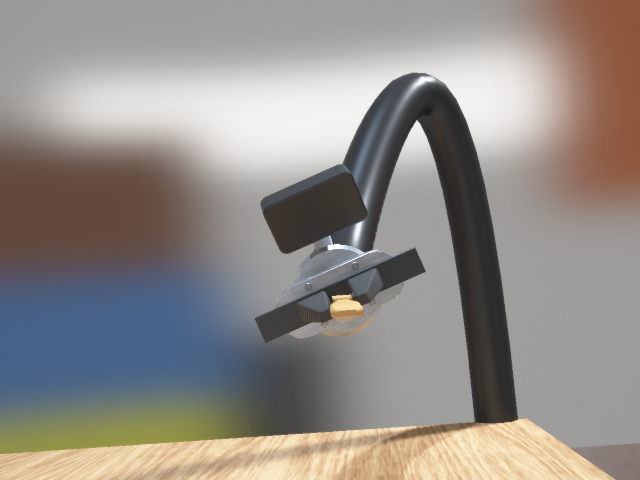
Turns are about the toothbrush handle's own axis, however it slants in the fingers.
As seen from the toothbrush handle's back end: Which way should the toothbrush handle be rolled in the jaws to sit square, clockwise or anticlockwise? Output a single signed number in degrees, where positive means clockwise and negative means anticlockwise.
20
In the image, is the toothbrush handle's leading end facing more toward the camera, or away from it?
toward
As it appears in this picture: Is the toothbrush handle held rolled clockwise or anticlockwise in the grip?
clockwise
